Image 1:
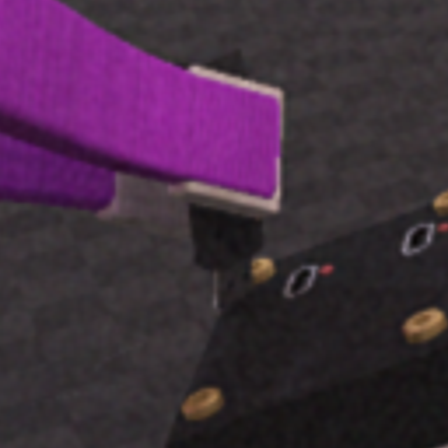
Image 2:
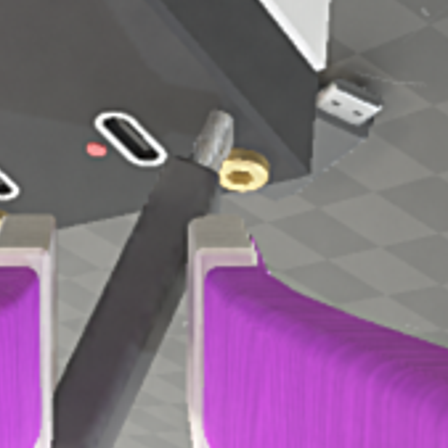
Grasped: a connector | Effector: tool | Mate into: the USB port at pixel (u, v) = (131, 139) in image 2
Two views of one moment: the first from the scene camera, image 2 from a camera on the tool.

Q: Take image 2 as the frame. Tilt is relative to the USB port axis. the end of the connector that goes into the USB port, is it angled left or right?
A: right

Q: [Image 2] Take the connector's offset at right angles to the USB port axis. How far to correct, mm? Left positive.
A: 9 mm

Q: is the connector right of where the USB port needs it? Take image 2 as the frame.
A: yes

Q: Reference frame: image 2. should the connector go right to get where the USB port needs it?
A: no

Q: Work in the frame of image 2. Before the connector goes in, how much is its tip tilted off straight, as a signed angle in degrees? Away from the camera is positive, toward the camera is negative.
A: -10°

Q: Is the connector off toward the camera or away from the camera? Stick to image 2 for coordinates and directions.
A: toward the camera

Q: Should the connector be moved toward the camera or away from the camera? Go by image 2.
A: away from the camera

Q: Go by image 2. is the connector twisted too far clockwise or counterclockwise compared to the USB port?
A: clockwise
